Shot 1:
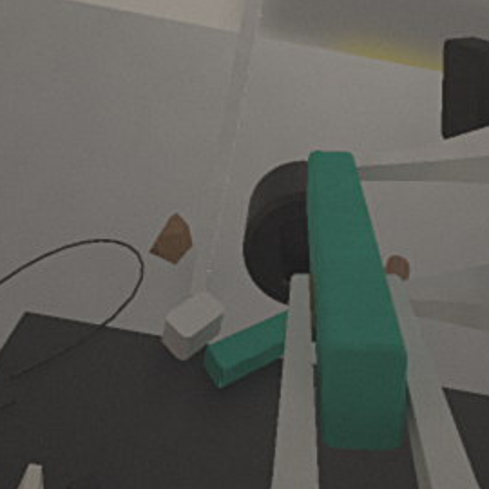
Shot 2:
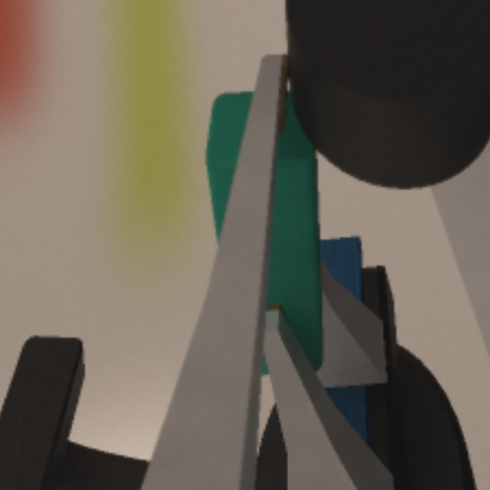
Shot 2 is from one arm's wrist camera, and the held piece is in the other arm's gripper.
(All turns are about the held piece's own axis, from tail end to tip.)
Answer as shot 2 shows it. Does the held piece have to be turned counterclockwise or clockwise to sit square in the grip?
clockwise
